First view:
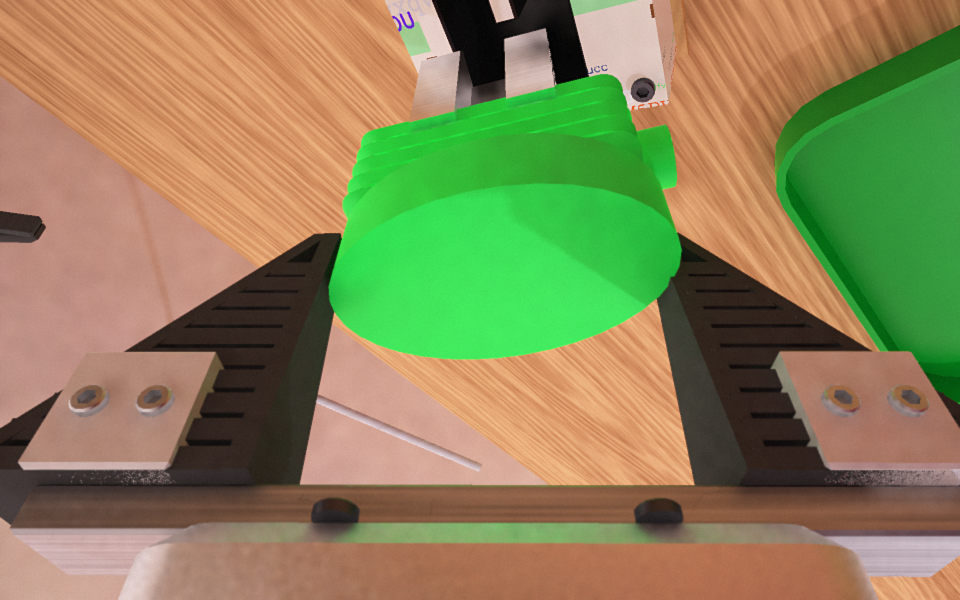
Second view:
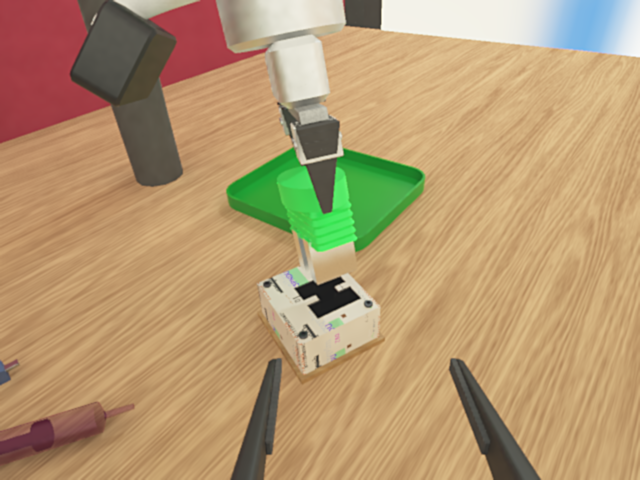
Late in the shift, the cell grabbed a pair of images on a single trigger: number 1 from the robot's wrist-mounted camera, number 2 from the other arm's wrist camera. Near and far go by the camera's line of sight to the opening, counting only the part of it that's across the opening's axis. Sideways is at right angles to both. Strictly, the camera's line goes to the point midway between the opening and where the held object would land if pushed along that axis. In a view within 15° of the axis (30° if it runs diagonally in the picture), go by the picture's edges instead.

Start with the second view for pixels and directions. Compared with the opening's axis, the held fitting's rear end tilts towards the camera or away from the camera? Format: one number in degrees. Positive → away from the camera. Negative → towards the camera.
14

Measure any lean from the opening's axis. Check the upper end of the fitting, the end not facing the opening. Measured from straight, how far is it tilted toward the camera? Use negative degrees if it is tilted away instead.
-14°

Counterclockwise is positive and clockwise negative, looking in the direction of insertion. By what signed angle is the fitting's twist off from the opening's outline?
-5°

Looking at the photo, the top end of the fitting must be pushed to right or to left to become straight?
right

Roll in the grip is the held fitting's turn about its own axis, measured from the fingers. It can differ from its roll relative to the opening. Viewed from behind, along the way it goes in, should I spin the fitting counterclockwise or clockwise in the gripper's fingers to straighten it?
clockwise

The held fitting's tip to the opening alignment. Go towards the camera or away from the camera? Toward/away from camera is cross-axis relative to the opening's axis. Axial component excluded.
Towards

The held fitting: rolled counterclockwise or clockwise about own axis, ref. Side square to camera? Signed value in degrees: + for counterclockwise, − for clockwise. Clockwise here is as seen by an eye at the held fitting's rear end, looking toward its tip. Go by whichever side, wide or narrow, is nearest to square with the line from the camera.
19
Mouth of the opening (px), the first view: (515, 49)
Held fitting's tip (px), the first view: (498, 100)
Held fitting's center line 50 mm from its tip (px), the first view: (498, 233)
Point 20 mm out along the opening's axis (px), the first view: (495, 91)
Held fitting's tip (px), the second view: (328, 269)
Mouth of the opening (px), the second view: (327, 293)
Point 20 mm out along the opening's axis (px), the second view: (325, 270)
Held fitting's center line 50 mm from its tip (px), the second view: (313, 196)
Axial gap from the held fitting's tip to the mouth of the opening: 20.2 mm
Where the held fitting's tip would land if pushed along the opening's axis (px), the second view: (329, 291)
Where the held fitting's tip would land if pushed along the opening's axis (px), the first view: (517, 58)
